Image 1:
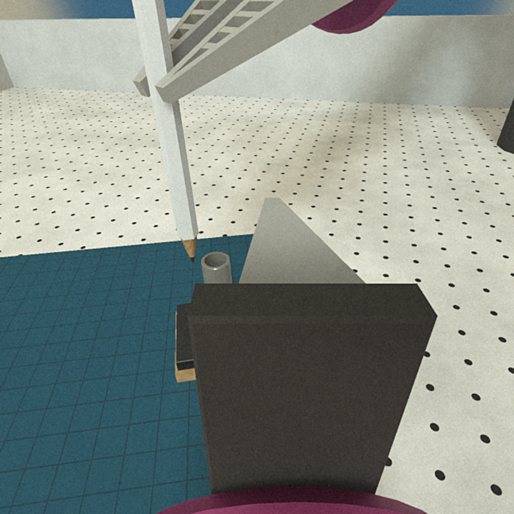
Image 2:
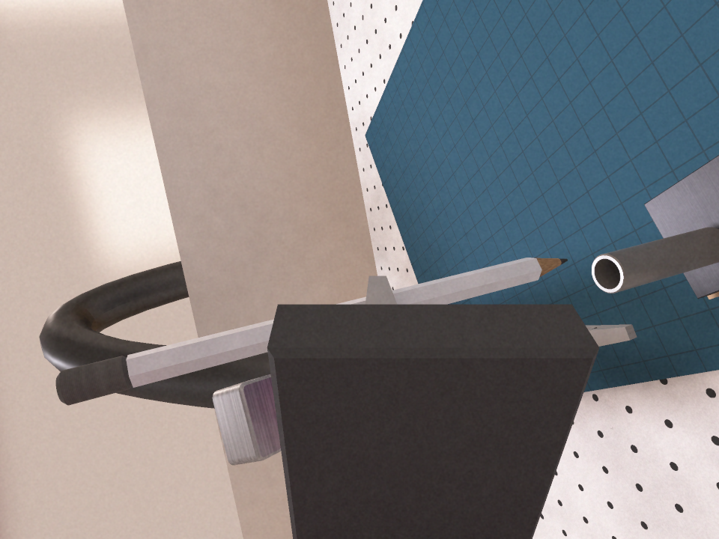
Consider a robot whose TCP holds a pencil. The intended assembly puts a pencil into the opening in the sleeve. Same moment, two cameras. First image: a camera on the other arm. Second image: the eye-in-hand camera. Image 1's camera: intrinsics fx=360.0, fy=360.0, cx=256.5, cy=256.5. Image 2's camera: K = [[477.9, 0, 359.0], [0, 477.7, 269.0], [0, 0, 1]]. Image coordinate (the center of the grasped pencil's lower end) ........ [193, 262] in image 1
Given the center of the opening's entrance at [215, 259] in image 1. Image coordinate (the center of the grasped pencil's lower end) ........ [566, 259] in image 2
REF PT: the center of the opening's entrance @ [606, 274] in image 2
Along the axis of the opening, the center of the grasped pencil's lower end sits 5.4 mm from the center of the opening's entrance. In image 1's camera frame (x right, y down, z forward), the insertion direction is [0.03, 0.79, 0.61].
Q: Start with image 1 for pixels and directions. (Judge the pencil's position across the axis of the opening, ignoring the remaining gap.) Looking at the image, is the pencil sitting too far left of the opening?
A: Yes
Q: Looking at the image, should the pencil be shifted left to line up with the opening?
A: No
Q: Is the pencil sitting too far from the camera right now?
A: No
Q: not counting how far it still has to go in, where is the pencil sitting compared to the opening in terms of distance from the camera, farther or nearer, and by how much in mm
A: nearer, 6.5 mm
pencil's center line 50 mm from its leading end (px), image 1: [172, 141]
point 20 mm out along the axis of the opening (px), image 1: [210, 220]
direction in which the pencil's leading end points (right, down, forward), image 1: [0.03, 0.79, 0.61]
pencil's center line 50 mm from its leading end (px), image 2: [432, 294]
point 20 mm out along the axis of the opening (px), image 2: [556, 288]
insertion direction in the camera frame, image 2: [0.92, -0.21, 0.33]
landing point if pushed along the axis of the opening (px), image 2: [579, 256]
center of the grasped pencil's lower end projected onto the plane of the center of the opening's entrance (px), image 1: [194, 272]
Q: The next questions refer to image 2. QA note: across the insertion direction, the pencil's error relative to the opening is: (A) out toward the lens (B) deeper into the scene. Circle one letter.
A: B
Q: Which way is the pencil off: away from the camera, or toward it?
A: away
